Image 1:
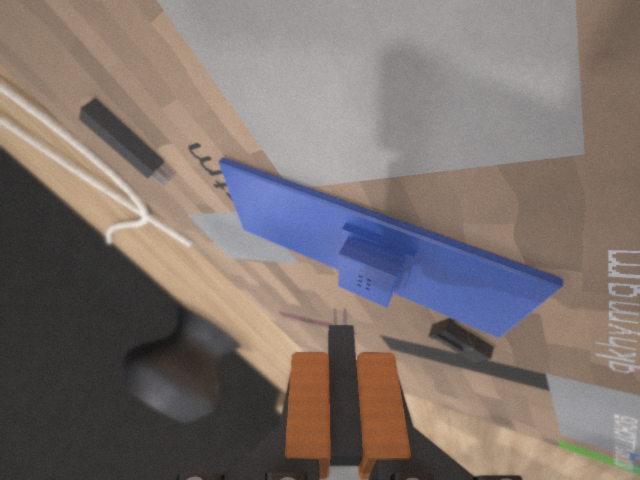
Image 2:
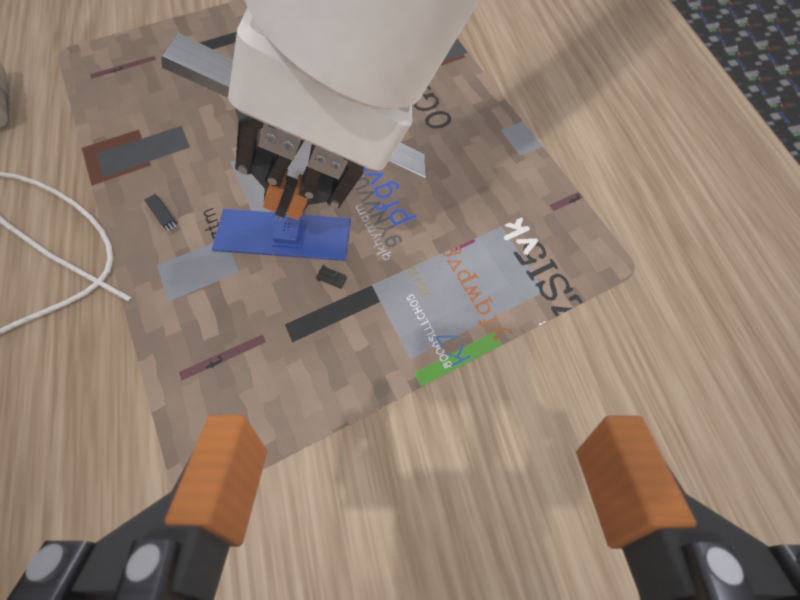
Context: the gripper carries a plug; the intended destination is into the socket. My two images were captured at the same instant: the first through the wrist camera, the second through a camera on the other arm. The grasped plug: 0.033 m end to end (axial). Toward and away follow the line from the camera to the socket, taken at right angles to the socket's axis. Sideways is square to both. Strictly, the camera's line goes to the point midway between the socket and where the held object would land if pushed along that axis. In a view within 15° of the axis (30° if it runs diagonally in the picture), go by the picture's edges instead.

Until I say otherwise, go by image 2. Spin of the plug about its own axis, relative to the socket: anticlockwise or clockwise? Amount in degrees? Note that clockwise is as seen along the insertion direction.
Anticlockwise, 1 degree

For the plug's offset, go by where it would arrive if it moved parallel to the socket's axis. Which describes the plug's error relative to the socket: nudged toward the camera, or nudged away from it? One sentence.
It's nudged away from the camera.

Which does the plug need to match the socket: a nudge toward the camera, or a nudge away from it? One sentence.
It needs a nudge toward the camera.

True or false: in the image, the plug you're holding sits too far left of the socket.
True

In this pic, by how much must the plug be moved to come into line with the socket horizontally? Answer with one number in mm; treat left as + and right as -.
-1.6 mm

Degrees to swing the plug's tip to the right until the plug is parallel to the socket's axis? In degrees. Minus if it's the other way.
29
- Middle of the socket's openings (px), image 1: [364, 283]
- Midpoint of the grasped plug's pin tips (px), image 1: [339, 314]
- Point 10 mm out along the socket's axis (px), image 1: [349, 313]
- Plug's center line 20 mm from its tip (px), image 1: [342, 393]
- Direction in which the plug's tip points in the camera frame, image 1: [0.01, -0.71, 0.71]
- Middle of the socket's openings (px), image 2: [286, 226]
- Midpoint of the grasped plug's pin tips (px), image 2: [278, 216]
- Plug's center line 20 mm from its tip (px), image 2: [286, 196]
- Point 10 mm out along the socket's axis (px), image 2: [282, 218]
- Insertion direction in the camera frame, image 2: [-0.03, 0.34, 0.94]
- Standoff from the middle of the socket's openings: 11.4 mm
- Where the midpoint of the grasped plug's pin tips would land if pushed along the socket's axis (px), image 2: [283, 226]
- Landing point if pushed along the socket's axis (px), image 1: [357, 279]
